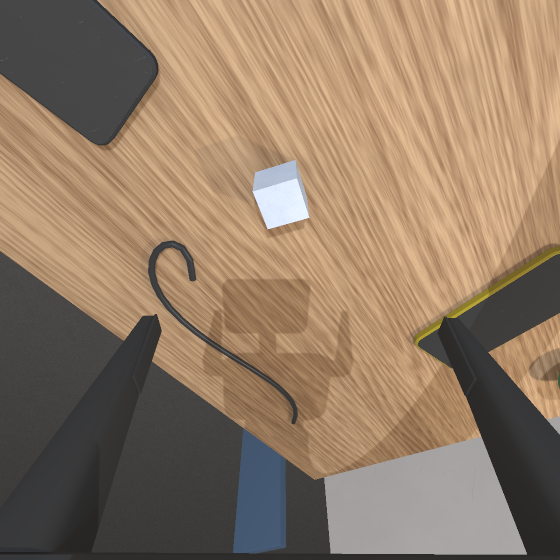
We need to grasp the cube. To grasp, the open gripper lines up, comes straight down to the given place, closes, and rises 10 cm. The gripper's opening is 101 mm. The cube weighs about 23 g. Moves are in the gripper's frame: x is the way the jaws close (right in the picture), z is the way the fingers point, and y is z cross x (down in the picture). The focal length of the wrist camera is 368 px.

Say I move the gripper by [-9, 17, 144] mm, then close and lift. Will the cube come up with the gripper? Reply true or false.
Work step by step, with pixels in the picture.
Open fingertips: [205, 188] and [351, 189]
Their height above the table: 12 mm
Way in: clear.
The fingers overlap it by 17 mm from their tips.
Width at the pads: 33 mm
Once gripped, the pads press on it about 15° from head-on.
Weight: about 23 g
Center of mass: [281, 194], 3 mm horizontally from the middle of where it's gripped
The pads can hold that.
Answer: true
